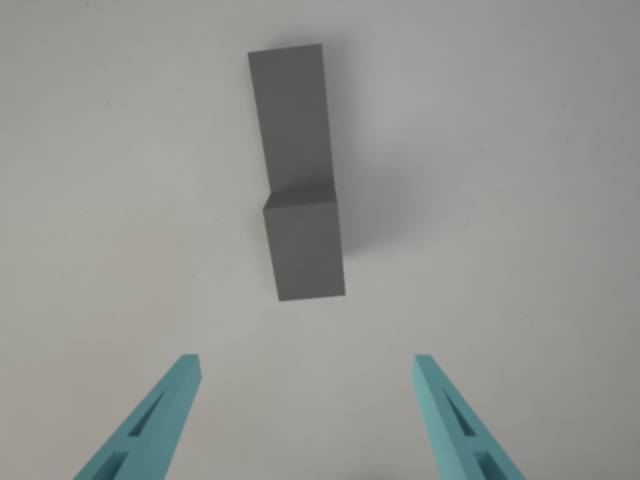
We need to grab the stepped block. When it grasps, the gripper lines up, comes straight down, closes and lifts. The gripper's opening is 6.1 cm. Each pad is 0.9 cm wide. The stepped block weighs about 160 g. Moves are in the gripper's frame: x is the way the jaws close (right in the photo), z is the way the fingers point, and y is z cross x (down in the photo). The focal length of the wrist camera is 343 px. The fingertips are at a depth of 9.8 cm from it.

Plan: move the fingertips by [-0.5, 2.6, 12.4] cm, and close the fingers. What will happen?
It's held firmly, and lifts cleanly.
